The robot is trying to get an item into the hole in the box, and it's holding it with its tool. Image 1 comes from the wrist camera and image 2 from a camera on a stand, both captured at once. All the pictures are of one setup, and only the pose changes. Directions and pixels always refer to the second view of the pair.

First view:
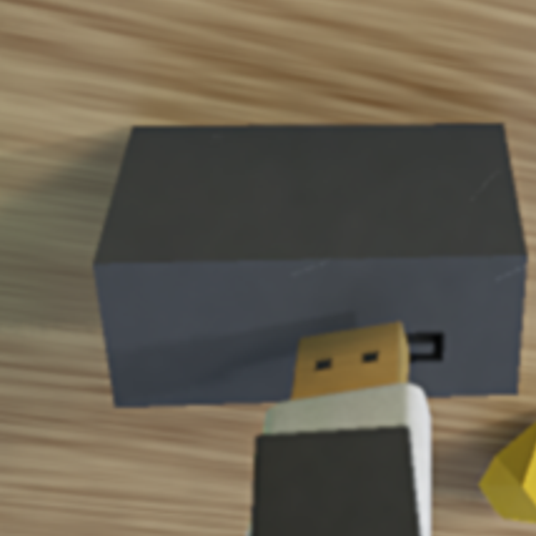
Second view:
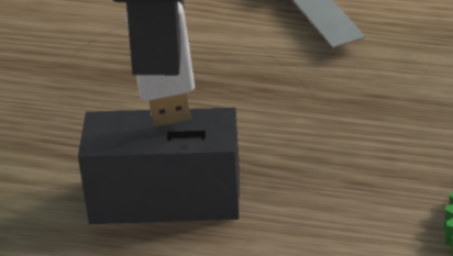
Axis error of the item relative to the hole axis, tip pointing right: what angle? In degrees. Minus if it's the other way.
+3

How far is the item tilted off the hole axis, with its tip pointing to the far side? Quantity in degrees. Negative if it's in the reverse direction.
-1

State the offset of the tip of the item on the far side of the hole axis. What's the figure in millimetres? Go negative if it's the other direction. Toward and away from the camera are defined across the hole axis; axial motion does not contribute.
+5

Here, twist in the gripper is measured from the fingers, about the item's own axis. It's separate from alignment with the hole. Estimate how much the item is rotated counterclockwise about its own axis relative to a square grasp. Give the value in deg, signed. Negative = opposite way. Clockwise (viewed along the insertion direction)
+12

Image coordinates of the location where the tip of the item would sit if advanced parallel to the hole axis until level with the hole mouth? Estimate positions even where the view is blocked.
(172, 127)

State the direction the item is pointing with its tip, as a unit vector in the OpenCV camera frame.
[0.04, 0.81, 0.59]

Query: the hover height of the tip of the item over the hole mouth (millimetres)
4

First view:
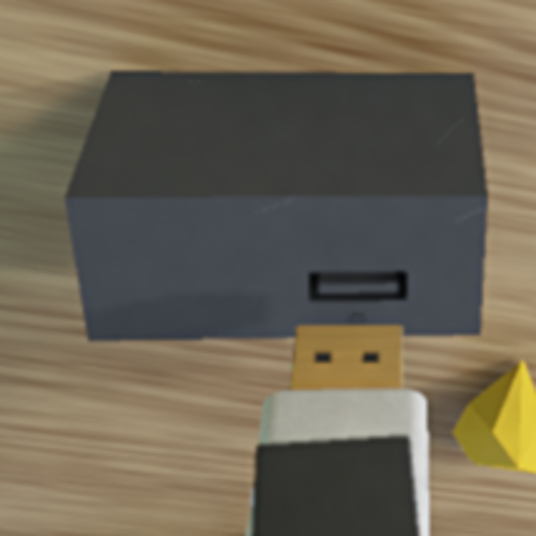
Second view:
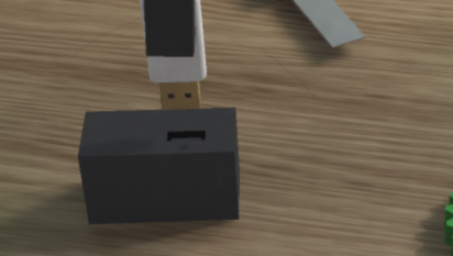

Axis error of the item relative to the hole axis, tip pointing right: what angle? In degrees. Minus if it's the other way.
+1

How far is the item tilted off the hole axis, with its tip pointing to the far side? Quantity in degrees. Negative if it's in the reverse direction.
0

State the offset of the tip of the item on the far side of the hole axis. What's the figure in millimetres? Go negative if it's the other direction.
+2

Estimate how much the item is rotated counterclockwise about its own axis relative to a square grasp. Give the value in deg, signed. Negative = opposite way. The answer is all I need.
0

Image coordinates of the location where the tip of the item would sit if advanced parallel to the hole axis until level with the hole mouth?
(184, 132)

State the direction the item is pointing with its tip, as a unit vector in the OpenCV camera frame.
[0.00, 0.80, 0.60]

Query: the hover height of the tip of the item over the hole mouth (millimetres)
11
